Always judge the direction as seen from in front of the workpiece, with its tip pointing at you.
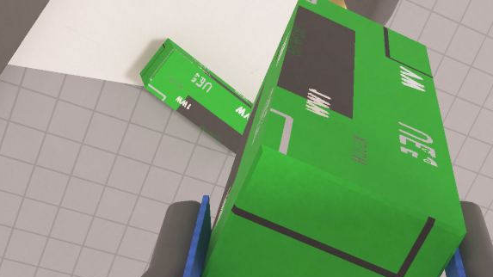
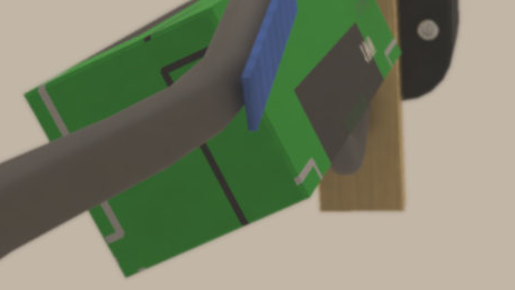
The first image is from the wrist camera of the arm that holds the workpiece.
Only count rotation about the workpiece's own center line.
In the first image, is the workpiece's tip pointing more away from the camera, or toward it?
Away
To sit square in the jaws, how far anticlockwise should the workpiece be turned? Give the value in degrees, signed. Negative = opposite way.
-24.2
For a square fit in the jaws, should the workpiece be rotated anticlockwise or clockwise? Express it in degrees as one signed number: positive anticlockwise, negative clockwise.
-24.2
